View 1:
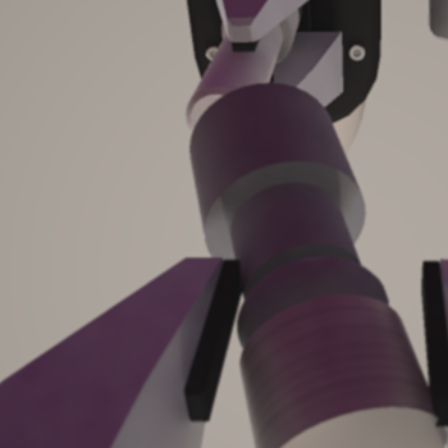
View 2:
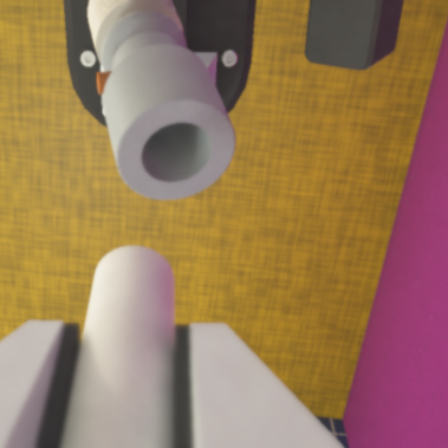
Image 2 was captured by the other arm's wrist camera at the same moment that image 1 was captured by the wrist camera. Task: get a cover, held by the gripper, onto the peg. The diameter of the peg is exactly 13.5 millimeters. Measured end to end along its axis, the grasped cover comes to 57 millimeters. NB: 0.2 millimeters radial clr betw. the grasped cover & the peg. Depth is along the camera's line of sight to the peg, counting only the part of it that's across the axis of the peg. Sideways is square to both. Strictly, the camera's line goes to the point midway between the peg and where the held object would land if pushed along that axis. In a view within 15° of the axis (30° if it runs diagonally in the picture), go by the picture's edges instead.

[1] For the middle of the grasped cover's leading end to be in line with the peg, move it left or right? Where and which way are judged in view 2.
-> Left
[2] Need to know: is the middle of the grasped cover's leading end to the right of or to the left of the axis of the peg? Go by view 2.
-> Right
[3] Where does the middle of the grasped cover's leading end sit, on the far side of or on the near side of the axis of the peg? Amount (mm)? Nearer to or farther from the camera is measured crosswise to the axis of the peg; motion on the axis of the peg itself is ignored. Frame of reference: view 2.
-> 12.9 mm to the near side
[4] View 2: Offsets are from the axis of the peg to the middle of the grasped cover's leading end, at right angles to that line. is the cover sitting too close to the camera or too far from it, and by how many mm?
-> too close to the camera, 12.9 mm
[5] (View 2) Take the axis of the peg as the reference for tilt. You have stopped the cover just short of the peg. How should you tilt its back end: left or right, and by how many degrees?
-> Right, 12.5°
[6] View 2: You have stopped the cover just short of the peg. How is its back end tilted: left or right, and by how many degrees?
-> Left, 12.5°
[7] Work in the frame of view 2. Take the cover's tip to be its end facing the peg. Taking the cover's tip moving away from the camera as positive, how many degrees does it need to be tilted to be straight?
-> -16.2°
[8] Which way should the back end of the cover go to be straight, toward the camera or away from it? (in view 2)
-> Away from the camera, by 16.2°.
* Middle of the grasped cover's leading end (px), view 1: (262, 145)
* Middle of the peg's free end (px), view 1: (218, 121)
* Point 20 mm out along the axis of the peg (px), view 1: (198, 168)
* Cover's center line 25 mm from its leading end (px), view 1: (294, 253)
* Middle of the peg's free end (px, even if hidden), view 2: (134, 277)
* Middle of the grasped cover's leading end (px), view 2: (176, 153)
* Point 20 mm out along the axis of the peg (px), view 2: (139, 225)
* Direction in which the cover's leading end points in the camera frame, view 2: [0.17, 0.76, -0.63]
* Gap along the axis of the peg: 25.5 mm
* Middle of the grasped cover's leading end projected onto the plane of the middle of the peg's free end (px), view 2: (176, 209)
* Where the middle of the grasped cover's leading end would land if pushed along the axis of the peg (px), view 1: (280, 87)
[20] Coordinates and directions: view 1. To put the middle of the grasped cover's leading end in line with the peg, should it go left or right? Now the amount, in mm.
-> 8.6 mm left
